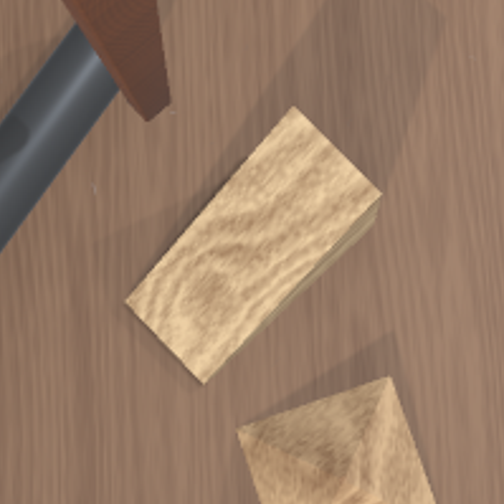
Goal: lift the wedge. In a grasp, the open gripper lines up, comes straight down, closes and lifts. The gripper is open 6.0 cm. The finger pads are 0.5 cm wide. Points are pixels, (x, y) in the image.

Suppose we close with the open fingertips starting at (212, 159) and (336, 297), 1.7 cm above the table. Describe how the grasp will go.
It's held firmly, and lifts cleanly.
